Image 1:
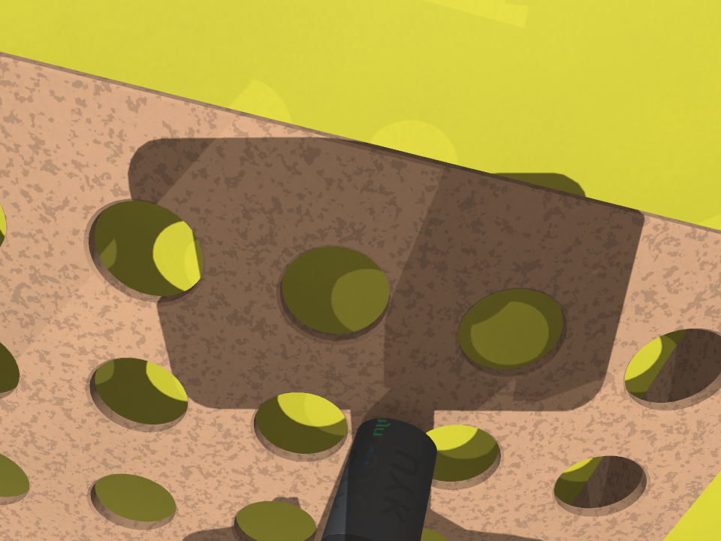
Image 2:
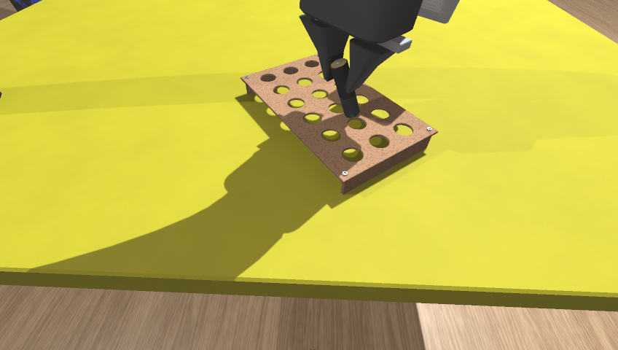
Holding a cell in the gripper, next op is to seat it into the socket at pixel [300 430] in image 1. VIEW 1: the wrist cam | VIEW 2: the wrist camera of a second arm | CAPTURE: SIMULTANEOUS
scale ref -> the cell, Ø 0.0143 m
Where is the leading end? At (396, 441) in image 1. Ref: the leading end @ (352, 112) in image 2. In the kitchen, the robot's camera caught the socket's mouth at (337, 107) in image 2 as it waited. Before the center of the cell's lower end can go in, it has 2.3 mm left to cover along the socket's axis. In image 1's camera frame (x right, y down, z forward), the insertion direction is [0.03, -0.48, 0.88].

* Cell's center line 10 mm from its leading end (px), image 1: (382, 496)
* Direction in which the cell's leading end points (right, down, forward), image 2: [0.32, 0.64, 0.70]
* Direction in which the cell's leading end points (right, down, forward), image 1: [0.28, -0.64, 0.72]
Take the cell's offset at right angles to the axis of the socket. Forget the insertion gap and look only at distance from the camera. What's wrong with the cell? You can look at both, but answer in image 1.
Too close to the camera.
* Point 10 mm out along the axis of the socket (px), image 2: (338, 98)
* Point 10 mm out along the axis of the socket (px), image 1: (292, 476)
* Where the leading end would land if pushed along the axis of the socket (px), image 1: (396, 432)
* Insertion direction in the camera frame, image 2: [0.00, 0.67, 0.75]
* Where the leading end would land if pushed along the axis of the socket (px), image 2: (351, 114)
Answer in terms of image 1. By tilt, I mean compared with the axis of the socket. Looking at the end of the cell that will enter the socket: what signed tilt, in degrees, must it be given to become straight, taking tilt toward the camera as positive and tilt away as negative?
-13°
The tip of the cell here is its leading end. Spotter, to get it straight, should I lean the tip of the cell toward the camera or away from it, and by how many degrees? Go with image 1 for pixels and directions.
Away from the camera, 13°
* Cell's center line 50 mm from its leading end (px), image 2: (338, 62)
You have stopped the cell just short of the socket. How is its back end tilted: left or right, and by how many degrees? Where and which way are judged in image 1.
Left, 14°
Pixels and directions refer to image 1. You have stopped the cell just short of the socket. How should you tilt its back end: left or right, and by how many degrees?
Right, 14°
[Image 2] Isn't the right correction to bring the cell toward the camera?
No
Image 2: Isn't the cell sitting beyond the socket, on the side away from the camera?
No
